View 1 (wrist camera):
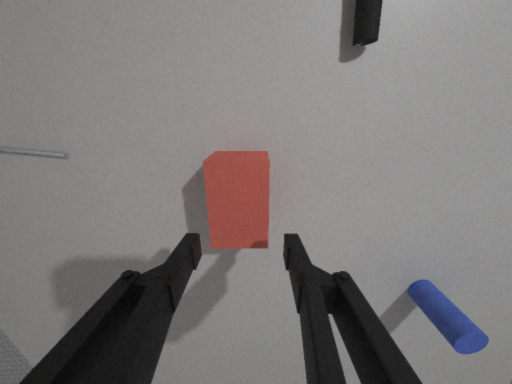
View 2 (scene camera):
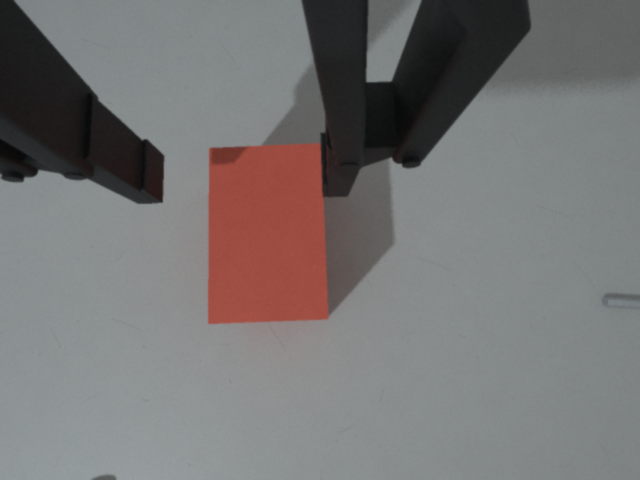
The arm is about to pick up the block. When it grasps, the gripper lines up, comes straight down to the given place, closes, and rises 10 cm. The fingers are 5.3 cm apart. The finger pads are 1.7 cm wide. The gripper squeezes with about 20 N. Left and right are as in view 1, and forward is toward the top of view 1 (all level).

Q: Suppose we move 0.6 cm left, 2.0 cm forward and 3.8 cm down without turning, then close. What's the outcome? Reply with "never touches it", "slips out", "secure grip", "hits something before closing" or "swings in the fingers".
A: secure grip

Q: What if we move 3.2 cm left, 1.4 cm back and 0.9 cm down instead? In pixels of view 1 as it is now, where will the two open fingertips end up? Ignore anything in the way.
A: [160, 252] and [235, 253]

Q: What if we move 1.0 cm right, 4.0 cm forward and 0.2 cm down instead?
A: [212, 184] and [303, 185]

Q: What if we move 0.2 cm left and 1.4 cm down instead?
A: [203, 233] and [278, 233]
